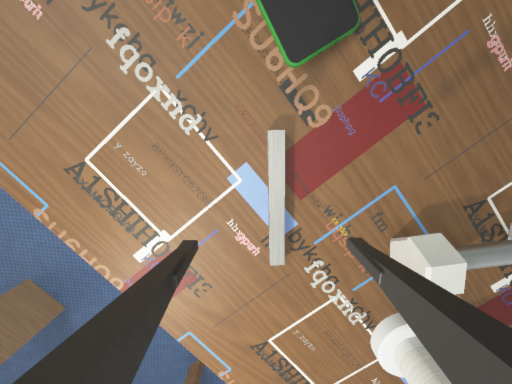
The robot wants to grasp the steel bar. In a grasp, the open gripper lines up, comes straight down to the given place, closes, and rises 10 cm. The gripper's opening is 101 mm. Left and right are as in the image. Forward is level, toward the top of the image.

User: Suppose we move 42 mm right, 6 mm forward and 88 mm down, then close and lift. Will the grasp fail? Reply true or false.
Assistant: false

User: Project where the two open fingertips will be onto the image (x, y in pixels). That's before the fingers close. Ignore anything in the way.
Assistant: [258, 200] and [350, 198]

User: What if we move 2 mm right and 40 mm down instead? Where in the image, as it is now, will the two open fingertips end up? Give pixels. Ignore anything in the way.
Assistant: [213, 222] and [329, 220]

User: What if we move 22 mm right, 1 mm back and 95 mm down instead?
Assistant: [240, 204] and [329, 203]
